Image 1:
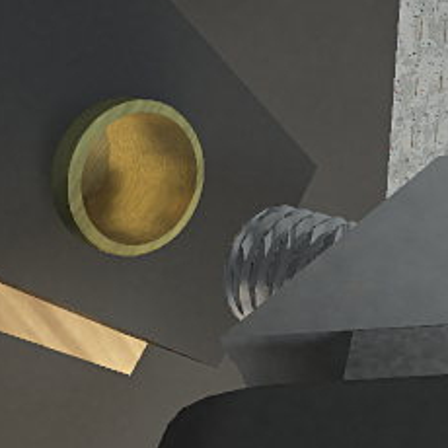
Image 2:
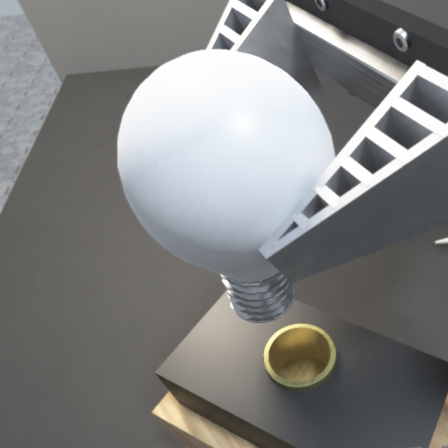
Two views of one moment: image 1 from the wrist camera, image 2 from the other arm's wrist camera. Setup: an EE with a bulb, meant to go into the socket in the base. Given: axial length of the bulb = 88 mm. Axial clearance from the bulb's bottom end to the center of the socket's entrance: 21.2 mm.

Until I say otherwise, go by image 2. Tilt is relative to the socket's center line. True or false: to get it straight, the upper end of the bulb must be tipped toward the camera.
False
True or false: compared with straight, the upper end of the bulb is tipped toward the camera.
True
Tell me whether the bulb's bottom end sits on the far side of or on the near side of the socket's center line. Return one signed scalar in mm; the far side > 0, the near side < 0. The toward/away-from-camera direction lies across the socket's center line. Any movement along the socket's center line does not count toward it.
16.0
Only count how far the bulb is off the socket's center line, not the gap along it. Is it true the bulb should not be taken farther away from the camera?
Yes
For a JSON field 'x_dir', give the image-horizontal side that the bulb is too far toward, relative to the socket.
left
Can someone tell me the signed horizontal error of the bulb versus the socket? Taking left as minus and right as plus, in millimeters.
-10.0 mm
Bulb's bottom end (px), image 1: (266, 264)
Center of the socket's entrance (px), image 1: (144, 179)
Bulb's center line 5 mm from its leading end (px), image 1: (285, 269)
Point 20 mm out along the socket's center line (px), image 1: (223, 199)
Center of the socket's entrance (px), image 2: (299, 353)
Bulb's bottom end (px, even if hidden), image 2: (263, 298)
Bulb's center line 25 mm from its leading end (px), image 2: (253, 255)
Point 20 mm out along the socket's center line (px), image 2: (295, 326)
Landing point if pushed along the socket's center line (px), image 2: (270, 327)
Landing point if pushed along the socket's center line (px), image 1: (188, 242)
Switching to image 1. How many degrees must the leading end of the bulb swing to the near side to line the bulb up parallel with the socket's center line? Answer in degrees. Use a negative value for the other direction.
1.4
